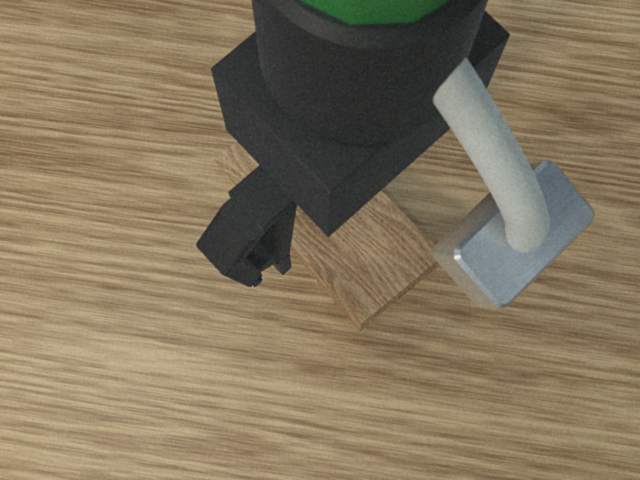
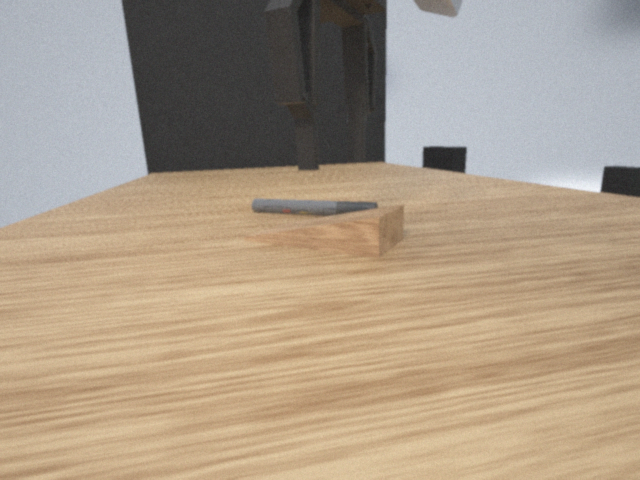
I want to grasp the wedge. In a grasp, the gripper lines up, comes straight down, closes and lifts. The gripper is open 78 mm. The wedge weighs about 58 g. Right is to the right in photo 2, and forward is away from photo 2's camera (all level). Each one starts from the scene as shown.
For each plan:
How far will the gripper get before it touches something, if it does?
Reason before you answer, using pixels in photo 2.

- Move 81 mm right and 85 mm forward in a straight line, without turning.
Path of the gripper's tip: (335, 165) to (416, 155)
Height above the table: 59 mm to 60 mm
Nothing is in the way.
Answer: All the way

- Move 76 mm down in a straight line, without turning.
Path of the gripper's tip: (335, 165) to (337, 262)
Height above the table: 59 mm to -17 mm
After 60 mm, a finger hits the table at (322, 257).
Answer: About 60 mm

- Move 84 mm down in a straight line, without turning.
Path of the gripper's tip: (335, 165) to (338, 270)
Height above the table: 59 mm to -24 mm
After 60 mm, a finger hits the table at (322, 257).
Answer: About 60 mm
